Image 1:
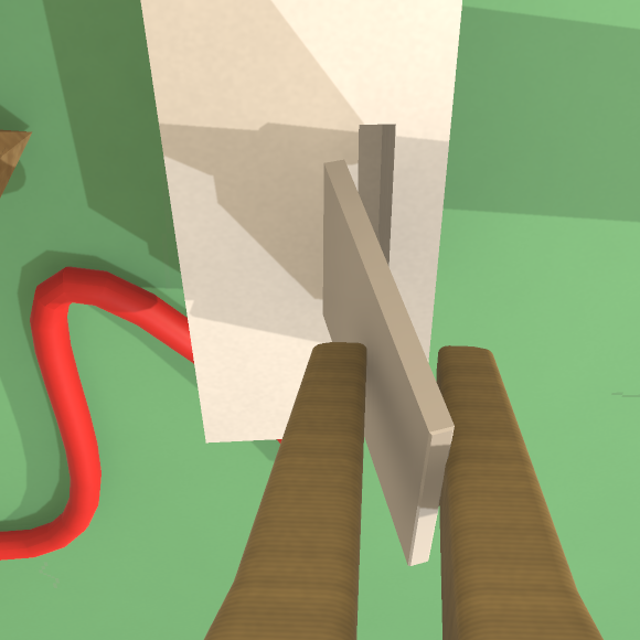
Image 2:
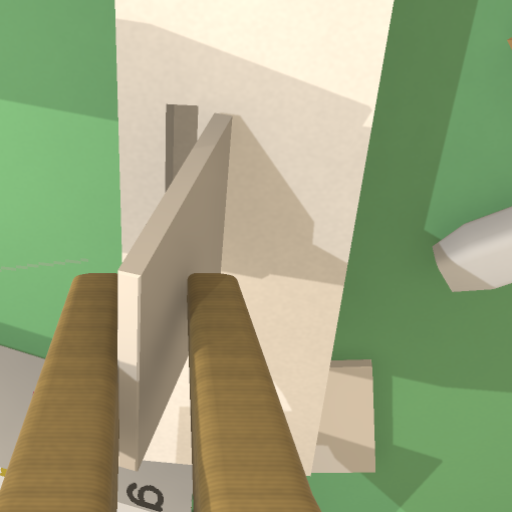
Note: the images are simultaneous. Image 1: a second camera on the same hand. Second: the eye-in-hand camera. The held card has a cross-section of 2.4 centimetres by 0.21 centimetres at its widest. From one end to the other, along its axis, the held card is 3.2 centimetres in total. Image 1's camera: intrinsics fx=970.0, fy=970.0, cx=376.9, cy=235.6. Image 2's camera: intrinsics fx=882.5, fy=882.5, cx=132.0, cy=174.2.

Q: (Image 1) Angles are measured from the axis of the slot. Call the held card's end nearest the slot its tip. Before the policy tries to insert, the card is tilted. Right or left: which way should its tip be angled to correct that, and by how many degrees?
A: Right, 12 degrees

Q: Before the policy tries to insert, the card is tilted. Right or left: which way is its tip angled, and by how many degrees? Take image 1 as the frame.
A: Left, 12 degrees

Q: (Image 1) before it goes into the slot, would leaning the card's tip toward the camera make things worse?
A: yes

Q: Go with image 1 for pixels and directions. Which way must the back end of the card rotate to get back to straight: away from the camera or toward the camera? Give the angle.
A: Toward the camera, 7°

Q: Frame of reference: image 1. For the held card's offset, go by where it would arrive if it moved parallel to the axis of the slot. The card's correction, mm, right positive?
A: 4.8 mm
